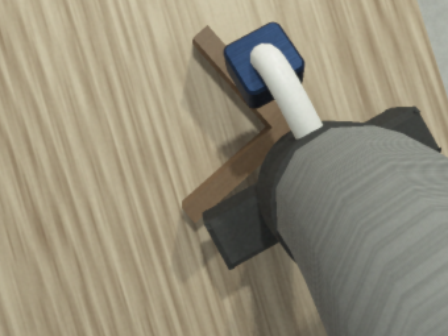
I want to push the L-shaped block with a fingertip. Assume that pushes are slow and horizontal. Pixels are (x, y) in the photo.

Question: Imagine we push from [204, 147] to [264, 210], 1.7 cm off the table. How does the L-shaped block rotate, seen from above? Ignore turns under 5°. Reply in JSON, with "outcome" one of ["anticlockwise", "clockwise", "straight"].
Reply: {"outcome": "anticlockwise"}
